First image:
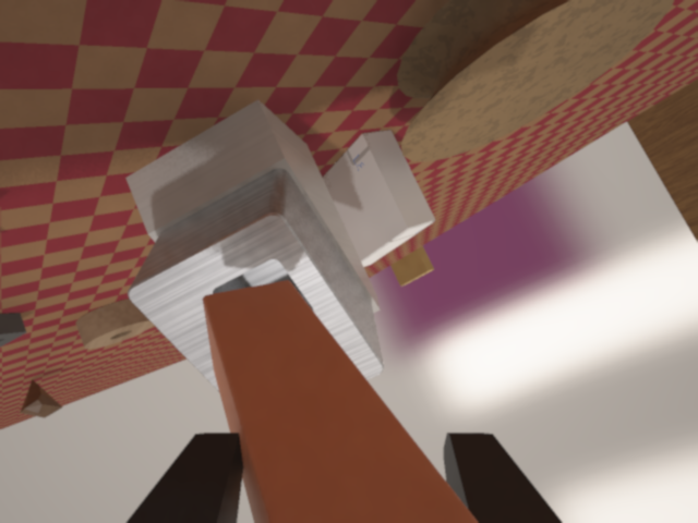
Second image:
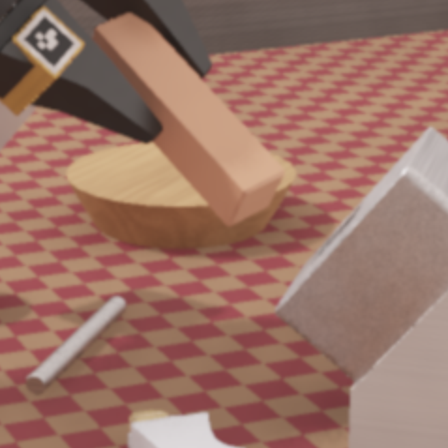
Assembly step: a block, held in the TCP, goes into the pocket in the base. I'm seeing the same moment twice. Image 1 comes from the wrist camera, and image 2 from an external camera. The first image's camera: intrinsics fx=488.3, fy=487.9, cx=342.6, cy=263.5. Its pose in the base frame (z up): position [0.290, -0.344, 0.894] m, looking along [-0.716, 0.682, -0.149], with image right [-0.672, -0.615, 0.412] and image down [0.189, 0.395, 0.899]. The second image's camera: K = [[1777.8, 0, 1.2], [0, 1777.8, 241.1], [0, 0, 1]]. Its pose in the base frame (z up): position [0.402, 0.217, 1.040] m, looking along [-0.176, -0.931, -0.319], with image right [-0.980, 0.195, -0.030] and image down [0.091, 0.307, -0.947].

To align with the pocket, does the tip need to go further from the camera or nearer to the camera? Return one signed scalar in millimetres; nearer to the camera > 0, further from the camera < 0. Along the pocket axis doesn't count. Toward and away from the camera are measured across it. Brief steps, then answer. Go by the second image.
The second image: tip at (257, 200), pocket at (336, 234)
The first image: tip at (251, 324), pocket at (264, 302)
Let g be the gap along the axis, d the offset away from the second image's camera, and s the offset downward in the second image
s ≈ 7.0 mm
In the second image it looks 23.9 mm out along the axis: 1.0 g + 0.06 d = 23.9
In the first image it looks 4.8 mm out along the axis: 0.58 g - 0.71 d - 0.41 s = 4.8
Solving: g = 23.4 mm, d = 8.3 mm
=> +8.3
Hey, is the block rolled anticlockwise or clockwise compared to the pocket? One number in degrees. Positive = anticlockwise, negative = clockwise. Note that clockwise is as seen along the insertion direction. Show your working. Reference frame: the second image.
Across its tip, its midline runs from (239, 209) to (276, 190)
Matched to the pocket, that would run from (245, 201) to (270, 199)
So it's rolled about 28° clockwise
=> -28
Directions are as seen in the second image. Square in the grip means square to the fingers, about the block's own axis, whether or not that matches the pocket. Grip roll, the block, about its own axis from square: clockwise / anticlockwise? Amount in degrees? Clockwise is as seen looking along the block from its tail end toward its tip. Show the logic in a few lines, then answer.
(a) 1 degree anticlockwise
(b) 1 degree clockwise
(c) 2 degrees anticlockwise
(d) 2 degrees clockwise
Across its tip, its midline runs from (239, 209) to (276, 190)
Square in the fingers, that would run from (238, 210) to (276, 189)
So it's rolled about 2° anticlockwise
=> c
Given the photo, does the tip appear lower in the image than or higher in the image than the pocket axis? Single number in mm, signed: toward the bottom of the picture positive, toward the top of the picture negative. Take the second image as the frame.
+7.0
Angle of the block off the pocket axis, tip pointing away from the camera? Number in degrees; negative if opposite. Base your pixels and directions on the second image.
-20
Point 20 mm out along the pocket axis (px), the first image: (257, 355)
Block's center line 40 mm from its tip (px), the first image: (314, 457)
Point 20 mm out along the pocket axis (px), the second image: (283, 189)
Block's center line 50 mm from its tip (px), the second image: (153, 85)
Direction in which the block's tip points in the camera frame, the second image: [0.58, 0.71, -0.39]
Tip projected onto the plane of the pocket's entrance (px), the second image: (318, 251)
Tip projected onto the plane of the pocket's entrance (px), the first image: (260, 265)
